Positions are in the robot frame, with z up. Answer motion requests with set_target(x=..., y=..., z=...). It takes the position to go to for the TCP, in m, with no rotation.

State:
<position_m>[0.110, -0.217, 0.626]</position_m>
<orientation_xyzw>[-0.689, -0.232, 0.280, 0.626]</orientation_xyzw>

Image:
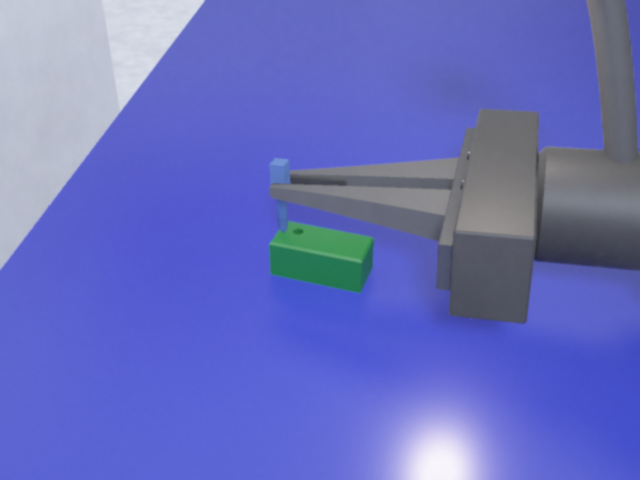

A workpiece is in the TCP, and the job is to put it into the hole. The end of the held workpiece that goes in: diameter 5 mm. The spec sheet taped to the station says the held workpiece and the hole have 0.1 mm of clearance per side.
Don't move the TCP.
set_target(x=0.110, y=-0.217, z=0.626)
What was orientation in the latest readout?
[-0.689, -0.232, 0.280, 0.626]
